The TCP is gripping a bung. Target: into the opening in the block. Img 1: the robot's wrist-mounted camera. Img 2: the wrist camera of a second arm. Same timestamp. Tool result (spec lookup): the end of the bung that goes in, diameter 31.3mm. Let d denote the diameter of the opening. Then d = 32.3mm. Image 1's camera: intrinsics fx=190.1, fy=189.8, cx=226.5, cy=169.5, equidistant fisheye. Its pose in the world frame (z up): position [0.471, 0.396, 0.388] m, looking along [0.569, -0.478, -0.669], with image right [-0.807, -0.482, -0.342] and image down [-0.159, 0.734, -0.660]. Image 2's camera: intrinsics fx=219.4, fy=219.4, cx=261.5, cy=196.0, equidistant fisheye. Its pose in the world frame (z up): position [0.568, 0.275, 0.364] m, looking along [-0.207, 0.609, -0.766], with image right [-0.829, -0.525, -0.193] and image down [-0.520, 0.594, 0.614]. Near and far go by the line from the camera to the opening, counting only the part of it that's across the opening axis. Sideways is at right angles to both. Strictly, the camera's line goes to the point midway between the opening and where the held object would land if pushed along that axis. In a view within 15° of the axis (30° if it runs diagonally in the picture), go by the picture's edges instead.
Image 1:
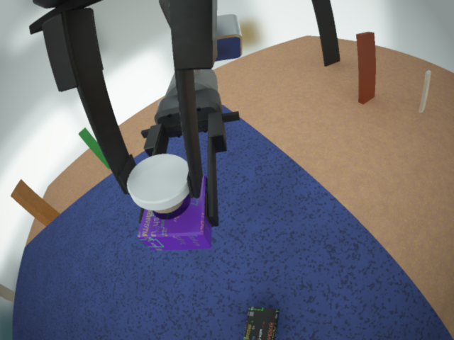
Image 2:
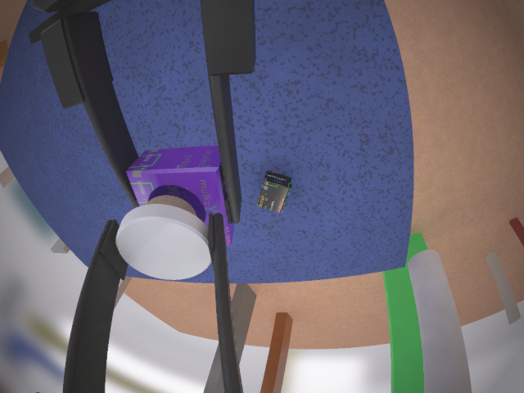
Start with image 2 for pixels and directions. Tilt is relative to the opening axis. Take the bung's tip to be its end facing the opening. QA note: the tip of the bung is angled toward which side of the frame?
Left
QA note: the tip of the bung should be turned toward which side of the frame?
Right
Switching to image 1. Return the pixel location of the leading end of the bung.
x=165, y=197
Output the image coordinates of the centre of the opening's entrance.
x=170, y=201
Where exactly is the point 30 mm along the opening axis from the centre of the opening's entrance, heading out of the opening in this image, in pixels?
x=154, y=173
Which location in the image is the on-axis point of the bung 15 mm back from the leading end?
x=161, y=184
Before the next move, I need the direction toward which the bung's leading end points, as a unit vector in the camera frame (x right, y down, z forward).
[-0.01, 0.71, 0.70]
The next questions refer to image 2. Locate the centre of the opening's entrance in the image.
x=176, y=210
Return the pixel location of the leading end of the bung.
x=169, y=216
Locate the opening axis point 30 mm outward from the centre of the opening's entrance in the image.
x=157, y=256
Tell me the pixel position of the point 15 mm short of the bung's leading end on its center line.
x=165, y=239
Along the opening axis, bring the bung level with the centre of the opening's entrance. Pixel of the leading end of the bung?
x=172, y=210
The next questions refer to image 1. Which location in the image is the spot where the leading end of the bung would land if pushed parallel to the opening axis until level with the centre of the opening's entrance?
x=168, y=201
